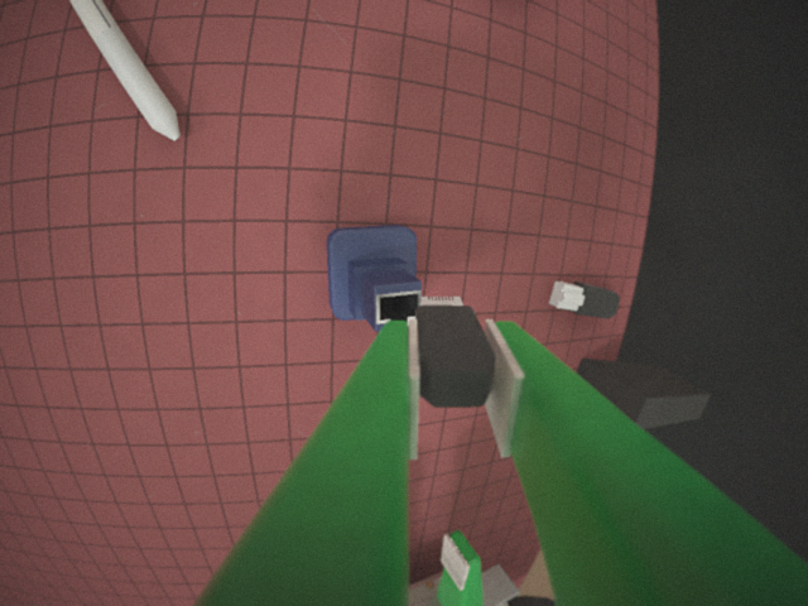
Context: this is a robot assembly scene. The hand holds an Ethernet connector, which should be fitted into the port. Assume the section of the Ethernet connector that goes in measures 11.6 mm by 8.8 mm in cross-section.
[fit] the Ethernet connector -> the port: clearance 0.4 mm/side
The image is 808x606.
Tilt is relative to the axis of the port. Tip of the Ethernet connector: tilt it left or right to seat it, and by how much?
Left by 21.2°

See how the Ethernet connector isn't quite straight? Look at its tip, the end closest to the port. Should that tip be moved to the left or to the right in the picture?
Left

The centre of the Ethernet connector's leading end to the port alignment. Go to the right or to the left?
Left
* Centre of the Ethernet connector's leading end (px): (439, 306)
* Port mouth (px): (398, 306)
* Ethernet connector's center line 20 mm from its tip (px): (445, 332)
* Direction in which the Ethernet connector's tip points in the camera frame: [0.01, -0.31, 0.95]
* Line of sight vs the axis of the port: 27.5°
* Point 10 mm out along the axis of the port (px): (411, 318)
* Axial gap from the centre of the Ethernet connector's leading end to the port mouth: 4 mm
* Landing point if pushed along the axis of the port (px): (434, 303)
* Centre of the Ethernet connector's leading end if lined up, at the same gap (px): (403, 310)
